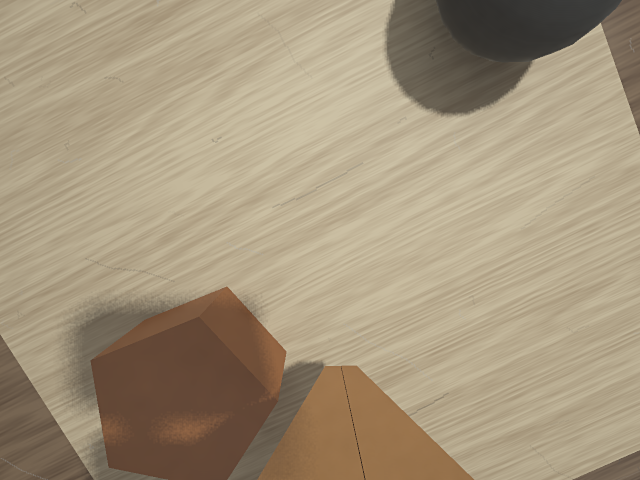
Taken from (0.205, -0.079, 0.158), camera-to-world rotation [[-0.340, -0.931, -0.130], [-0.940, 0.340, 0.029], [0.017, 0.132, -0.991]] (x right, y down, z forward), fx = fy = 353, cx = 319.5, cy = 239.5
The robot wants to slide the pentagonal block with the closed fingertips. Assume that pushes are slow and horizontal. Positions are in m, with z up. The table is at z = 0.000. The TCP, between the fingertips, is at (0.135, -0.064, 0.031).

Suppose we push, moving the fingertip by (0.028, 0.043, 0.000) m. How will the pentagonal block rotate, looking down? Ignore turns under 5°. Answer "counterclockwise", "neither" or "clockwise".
counterclockwise

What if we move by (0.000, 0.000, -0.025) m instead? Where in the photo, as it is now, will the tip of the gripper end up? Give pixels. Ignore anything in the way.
(336, 352)

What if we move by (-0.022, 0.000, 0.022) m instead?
(366, 476)
